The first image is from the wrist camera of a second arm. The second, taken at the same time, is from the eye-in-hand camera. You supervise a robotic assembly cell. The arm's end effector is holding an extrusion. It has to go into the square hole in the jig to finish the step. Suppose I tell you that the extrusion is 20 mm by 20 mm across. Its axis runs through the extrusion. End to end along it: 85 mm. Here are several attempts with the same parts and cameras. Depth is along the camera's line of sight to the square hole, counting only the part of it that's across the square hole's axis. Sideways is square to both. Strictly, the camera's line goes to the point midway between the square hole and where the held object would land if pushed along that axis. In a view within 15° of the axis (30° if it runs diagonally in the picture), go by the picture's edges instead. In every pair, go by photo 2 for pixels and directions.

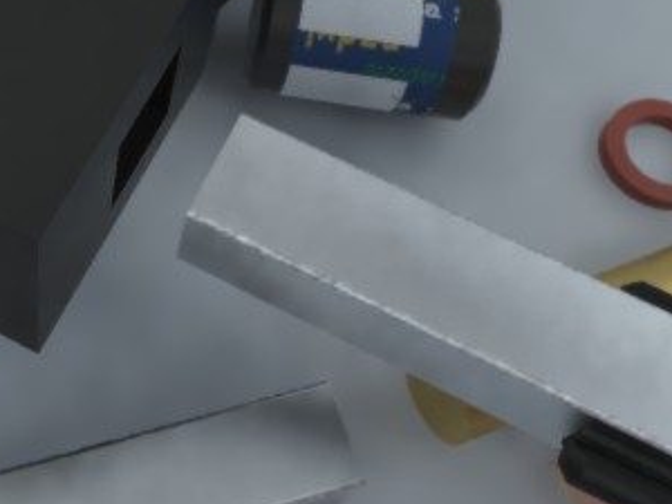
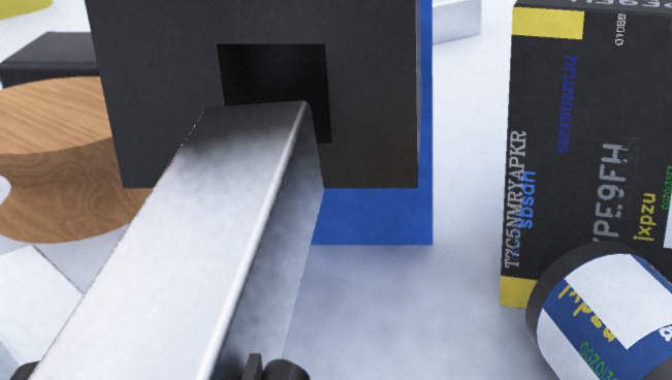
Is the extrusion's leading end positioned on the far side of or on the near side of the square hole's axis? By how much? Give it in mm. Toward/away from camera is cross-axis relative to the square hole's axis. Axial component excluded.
Far side, 6.5 mm
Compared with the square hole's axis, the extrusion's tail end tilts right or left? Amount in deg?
0°
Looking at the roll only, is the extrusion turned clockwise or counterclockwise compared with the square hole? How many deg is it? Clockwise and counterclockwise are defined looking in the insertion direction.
Counterclockwise, 4°
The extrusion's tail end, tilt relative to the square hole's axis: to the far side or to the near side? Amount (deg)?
0°
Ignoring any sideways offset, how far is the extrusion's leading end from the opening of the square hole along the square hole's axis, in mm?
12.4 mm

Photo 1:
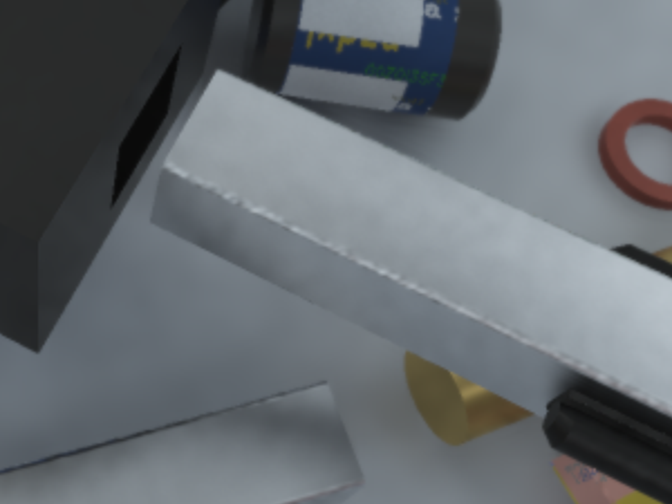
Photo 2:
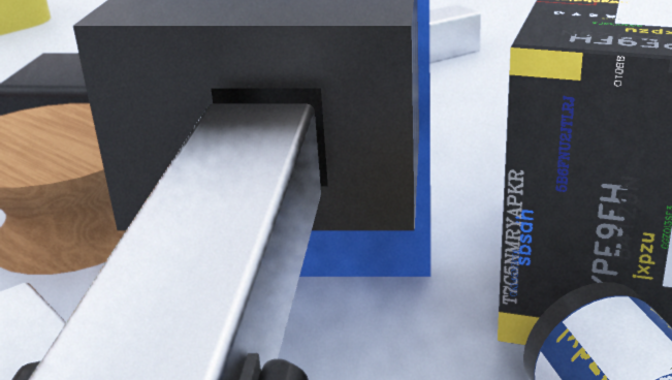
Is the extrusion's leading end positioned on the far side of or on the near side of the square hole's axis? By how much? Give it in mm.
0.0 mm
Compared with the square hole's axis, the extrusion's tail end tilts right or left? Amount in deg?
0°
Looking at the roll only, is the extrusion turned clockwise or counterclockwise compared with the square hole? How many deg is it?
0°
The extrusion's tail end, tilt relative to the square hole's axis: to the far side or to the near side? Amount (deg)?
0°
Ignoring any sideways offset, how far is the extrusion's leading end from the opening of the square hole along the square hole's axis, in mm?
6.7 mm

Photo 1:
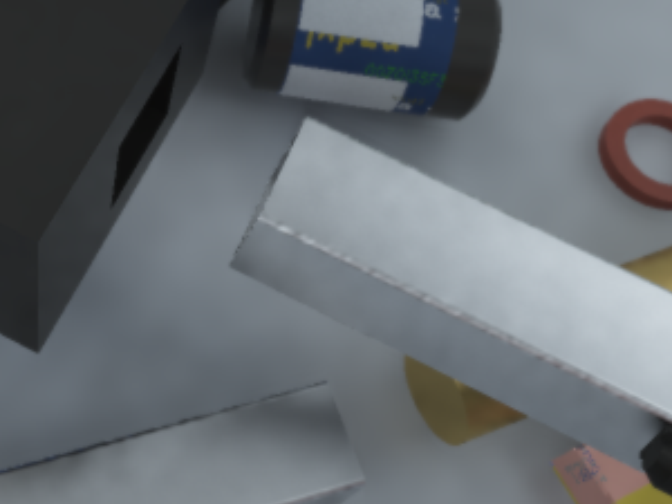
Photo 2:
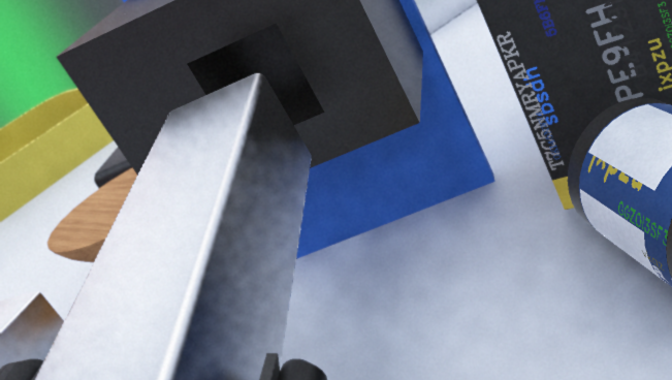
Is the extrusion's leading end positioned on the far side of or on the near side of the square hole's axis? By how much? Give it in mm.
Far side, 1.0 mm
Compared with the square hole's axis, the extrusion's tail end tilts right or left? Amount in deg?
Right, 4°
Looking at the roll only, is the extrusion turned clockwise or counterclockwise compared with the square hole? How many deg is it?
Clockwise, 1°
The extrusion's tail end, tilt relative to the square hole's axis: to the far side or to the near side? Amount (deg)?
Far side, 1°
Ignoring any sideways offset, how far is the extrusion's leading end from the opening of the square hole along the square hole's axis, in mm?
21.3 mm
